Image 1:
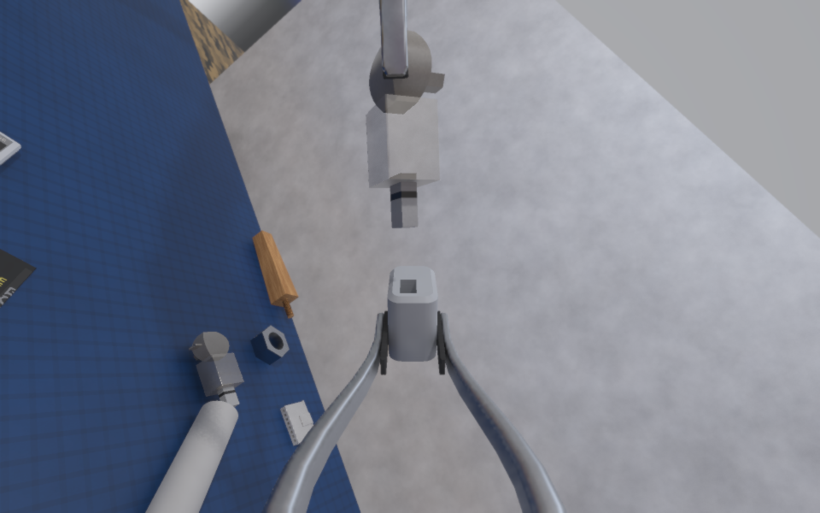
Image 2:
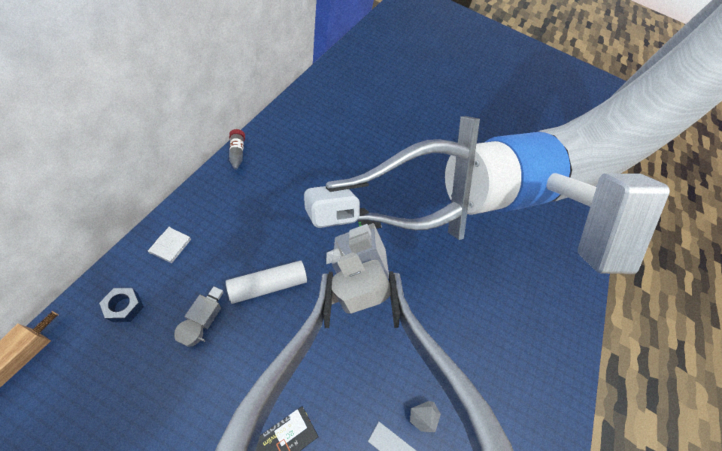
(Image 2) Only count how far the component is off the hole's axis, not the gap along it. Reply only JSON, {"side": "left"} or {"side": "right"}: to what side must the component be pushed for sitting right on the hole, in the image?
{"side": "left"}

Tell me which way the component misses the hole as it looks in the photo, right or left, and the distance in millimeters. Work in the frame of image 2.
Right, 2 millimeters

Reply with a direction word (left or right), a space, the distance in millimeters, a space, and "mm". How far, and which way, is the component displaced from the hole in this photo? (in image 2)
right 2 mm

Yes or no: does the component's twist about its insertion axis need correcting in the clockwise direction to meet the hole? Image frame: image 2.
Yes

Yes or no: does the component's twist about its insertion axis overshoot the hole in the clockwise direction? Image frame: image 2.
No

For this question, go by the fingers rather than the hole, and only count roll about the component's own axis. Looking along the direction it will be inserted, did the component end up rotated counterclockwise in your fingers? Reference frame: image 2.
Yes

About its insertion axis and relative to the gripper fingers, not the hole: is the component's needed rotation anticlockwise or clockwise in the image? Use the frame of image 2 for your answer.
clockwise

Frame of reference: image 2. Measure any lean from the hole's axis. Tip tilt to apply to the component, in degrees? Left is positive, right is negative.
+18°

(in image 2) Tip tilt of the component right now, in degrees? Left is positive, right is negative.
-18°

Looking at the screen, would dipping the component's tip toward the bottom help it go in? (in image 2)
Yes

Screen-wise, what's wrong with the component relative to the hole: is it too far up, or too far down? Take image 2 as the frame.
It's too far down on the screen.
